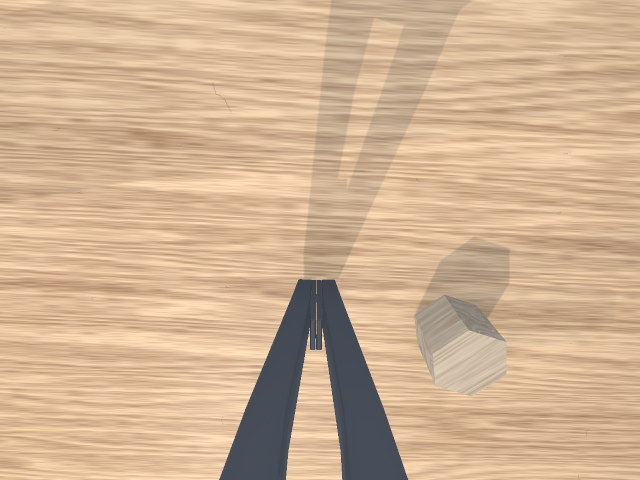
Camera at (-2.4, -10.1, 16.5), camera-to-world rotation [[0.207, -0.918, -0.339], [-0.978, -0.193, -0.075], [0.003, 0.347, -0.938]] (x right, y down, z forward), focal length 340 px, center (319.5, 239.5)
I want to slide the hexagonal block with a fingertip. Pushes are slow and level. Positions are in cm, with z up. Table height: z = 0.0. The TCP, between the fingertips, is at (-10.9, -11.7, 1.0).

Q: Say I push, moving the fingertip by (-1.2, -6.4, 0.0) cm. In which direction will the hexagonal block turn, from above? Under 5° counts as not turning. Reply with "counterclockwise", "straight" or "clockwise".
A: straight

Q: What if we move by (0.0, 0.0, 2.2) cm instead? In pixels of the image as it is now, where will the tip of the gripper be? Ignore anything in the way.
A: (316, 317)
